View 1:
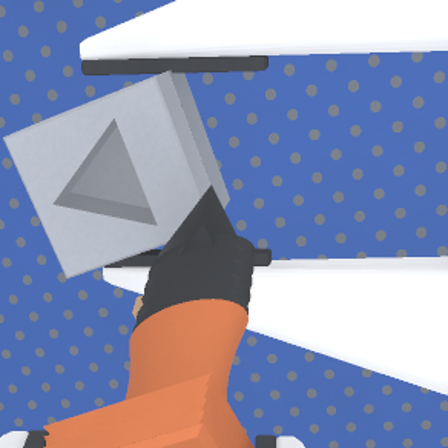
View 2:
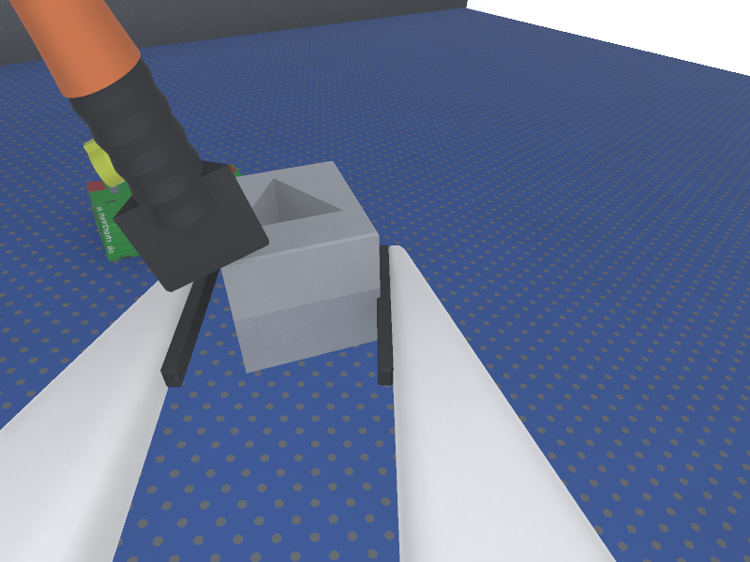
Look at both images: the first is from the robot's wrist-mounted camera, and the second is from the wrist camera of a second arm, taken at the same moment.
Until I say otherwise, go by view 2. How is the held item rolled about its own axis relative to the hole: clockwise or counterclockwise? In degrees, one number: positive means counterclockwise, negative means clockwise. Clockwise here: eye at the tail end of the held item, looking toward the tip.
3
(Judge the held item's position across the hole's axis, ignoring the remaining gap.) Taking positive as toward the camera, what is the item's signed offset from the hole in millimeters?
+14.2 mm
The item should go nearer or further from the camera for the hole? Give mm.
Further, 14.2 mm.
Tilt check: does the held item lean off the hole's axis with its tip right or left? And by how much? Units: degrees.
Right, 16°
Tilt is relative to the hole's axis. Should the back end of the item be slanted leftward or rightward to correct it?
It should be slanted rightward.
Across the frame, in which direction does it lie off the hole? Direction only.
left
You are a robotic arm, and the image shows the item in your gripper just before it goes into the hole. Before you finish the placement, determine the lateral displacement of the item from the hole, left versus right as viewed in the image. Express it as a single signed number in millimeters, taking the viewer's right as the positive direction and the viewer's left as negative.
-11.8 mm
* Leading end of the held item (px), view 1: (207, 232)
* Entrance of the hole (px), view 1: (108, 183)
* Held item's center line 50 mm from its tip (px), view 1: (167, 434)
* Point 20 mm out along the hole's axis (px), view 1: (74, 210)
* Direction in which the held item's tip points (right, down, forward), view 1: [0.07, -0.69, 0.72]
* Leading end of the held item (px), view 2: (216, 253)
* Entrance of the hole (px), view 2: (284, 205)
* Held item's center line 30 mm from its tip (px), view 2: (91, 54)
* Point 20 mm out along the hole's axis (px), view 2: (268, 90)
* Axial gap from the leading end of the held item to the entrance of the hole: 1.9 mm
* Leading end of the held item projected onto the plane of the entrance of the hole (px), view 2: (219, 263)
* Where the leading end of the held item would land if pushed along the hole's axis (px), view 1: (209, 230)
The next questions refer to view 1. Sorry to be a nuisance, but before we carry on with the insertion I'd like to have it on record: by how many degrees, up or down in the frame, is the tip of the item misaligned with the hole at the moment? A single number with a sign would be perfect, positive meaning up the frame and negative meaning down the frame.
+16°
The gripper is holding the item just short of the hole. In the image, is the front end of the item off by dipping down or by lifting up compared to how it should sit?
up
